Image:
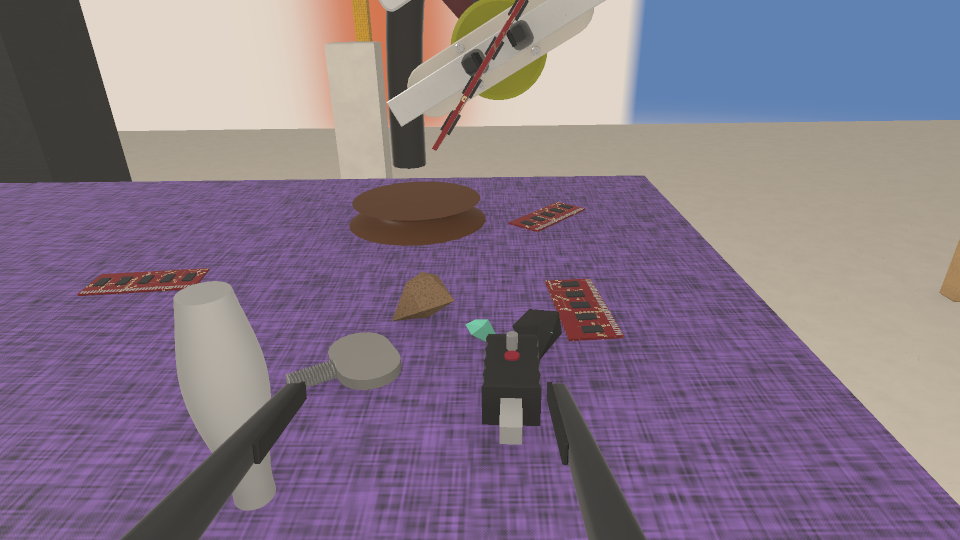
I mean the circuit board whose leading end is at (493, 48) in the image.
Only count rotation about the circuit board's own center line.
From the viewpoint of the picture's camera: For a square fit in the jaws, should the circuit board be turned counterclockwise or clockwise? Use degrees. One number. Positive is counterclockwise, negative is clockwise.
-27.5
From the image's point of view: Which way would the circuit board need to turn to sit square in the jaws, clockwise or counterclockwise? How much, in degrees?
27.5° clockwise
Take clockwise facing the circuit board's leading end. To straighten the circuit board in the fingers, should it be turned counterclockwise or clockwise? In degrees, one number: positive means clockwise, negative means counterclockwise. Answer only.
27.5
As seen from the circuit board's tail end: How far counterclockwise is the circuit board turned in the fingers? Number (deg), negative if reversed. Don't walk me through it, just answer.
-27.5
